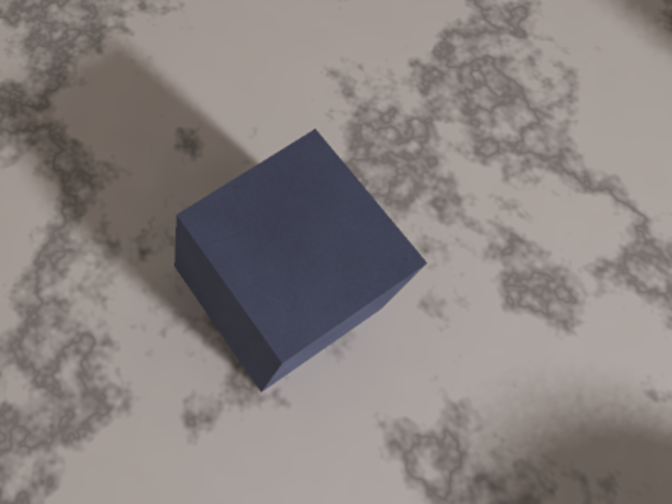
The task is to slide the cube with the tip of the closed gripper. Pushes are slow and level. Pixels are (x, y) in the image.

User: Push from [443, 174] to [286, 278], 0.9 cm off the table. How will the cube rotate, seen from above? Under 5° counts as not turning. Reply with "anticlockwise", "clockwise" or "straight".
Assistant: straight
